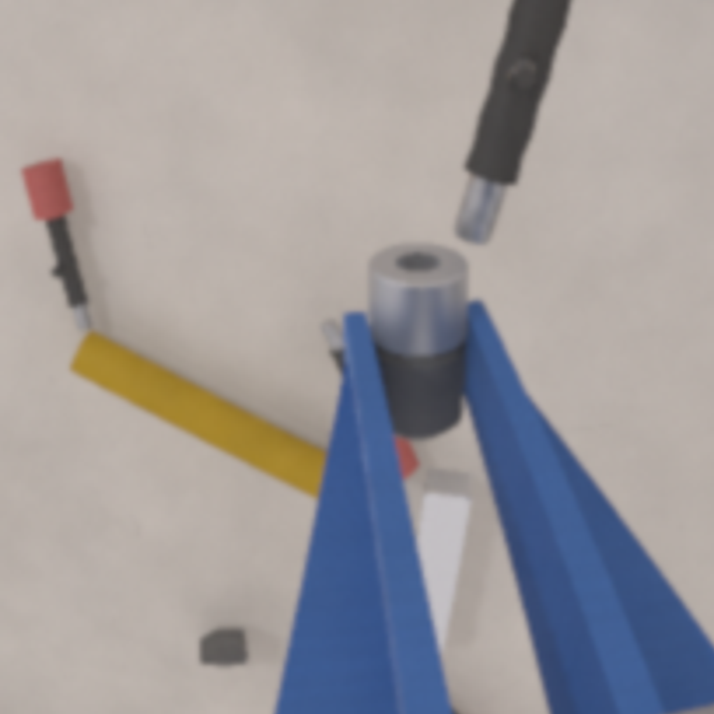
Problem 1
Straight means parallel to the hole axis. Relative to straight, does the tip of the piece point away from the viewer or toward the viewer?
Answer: toward
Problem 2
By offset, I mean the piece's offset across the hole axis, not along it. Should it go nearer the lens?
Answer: Yes
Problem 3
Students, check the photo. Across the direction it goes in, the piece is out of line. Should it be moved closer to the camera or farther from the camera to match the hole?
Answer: Closer
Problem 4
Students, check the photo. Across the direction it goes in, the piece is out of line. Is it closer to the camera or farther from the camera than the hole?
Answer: Farther
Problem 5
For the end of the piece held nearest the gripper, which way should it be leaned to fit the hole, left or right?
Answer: left
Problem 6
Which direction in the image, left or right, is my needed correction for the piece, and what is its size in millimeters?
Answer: Left, 6.6 mm
